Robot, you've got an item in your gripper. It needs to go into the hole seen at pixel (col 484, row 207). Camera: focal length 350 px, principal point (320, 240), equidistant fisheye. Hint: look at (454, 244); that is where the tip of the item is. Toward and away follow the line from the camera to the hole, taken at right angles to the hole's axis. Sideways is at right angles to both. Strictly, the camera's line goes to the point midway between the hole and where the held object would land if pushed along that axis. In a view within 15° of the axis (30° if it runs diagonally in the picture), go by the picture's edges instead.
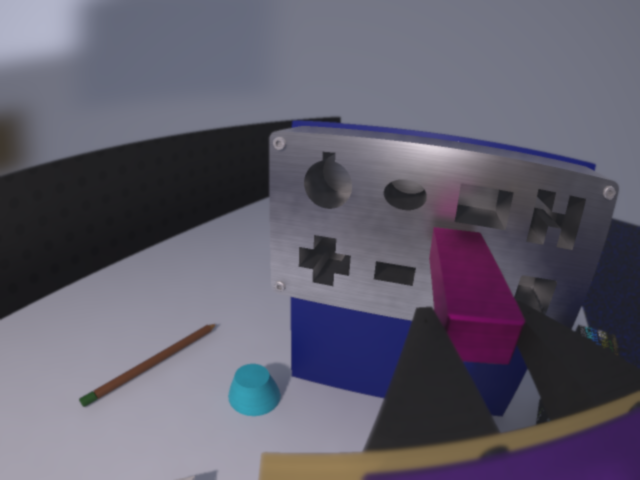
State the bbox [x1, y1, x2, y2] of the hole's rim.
[454, 183, 513, 230]

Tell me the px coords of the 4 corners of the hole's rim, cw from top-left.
(460, 183), (513, 192), (505, 230), (454, 221)

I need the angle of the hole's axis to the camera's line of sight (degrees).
18°

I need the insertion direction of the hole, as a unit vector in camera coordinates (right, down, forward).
[0.30, -0.37, 0.88]

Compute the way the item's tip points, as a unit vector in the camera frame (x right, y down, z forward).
[0.24, -0.34, 0.91]

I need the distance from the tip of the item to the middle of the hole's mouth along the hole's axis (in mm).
7.4 mm

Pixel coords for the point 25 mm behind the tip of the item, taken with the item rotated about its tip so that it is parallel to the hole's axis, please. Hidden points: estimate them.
(457, 271)

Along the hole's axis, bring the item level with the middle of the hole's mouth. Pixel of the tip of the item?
(453, 238)

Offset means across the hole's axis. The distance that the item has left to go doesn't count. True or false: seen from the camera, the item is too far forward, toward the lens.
False

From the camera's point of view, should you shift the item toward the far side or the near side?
The near side

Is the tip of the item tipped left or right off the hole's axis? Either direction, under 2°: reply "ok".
left

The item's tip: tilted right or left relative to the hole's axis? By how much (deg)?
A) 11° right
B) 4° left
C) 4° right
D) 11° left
B

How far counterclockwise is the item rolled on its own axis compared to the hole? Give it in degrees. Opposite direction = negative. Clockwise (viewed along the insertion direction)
2

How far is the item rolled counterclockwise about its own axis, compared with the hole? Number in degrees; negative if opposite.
2

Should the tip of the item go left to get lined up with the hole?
no

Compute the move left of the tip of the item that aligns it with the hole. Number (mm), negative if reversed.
-16.7
